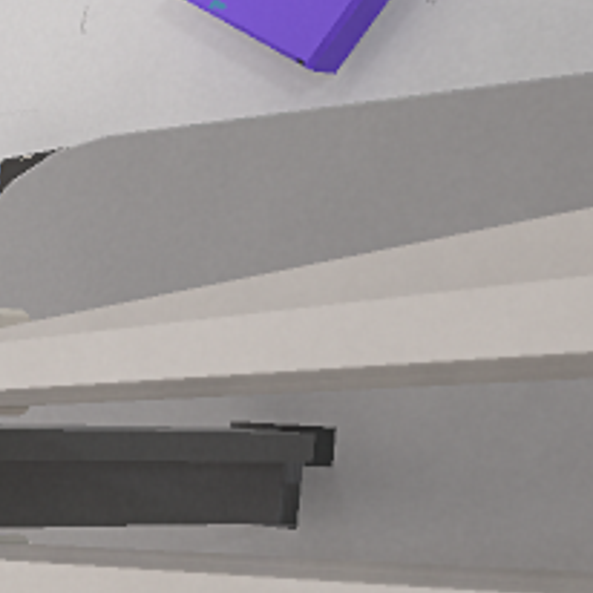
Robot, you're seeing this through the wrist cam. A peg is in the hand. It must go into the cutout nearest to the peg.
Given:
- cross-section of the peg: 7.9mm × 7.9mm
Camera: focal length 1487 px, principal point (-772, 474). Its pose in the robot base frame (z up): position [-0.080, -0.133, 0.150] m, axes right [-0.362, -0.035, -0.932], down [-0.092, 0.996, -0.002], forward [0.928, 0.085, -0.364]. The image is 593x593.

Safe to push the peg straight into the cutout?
Yes. It's lined up and straight, so guide it straight in.
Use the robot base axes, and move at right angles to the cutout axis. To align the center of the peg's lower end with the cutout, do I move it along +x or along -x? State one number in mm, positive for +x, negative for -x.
0
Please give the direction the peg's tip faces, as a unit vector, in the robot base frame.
[0.00, 0.00, -1.00]
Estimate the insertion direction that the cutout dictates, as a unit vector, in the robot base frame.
[0.00, 0.00, -1.00]
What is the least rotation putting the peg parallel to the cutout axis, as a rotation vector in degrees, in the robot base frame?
[0, 0, 0]
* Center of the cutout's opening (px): (276, 475)
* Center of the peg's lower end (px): (267, 475)
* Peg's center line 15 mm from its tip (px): (146, 476)
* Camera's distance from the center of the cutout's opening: 15.9 cm
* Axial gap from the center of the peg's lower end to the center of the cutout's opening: 1 mm
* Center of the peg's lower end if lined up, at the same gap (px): (266, 475)
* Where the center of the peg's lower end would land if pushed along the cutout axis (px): (278, 475)
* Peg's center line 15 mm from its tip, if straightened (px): (145, 475)
